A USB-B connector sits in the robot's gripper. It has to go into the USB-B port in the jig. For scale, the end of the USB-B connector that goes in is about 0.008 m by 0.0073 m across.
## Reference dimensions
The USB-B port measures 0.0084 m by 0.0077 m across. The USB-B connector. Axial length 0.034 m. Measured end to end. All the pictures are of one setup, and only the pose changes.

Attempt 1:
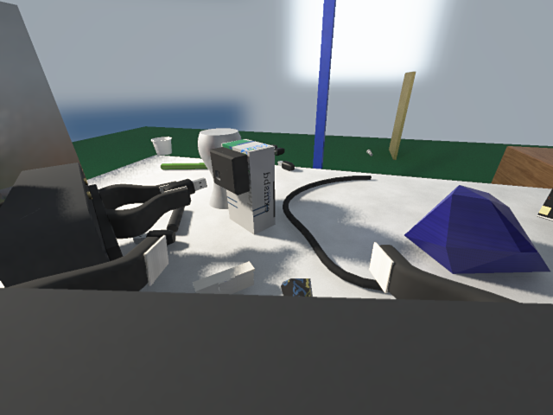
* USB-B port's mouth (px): (217, 174)

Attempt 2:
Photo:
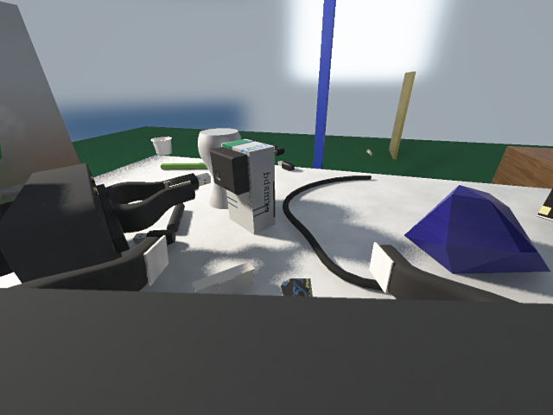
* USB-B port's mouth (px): (217, 174)

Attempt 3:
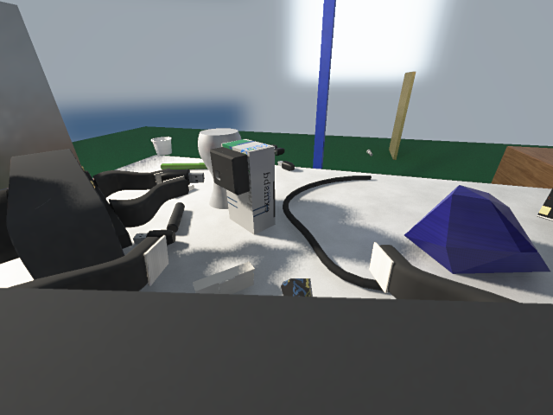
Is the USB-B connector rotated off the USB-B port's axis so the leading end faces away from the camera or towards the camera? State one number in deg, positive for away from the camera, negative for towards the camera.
-32
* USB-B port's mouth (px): (217, 174)

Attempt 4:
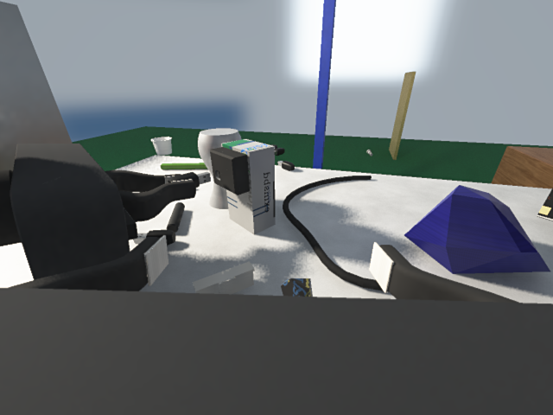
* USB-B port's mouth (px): (217, 174)

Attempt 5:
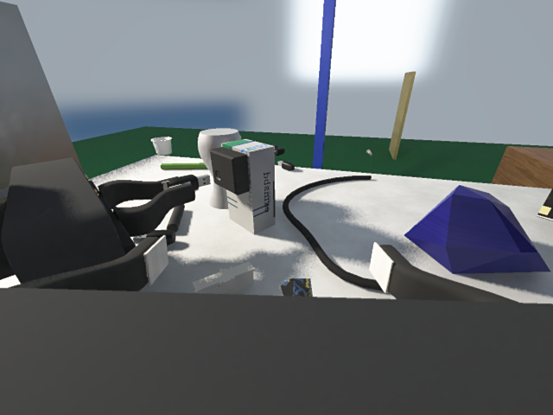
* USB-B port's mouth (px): (217, 174)

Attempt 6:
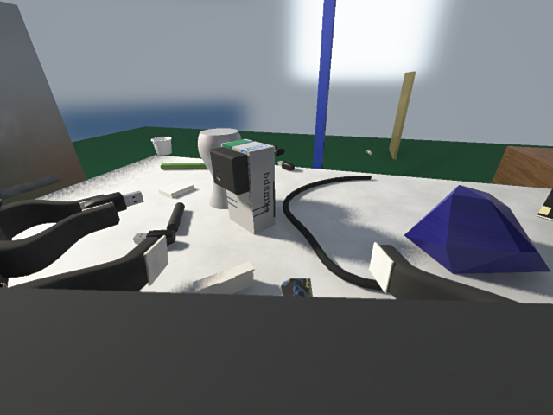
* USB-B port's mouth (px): (217, 174)

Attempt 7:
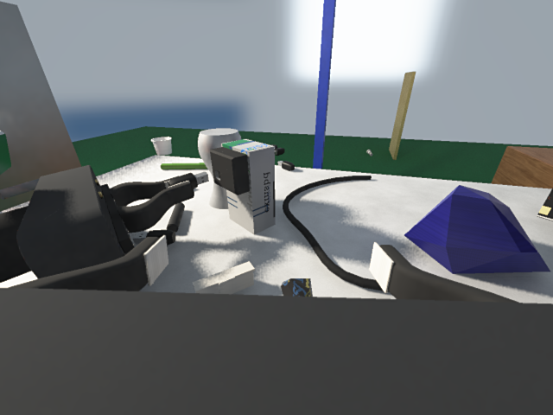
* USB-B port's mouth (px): (217, 174)

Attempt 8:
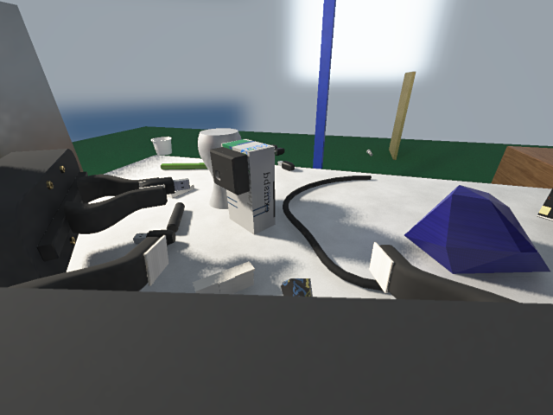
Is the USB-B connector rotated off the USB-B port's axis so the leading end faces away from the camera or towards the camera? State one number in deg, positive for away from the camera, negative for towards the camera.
-12
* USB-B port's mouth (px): (217, 174)
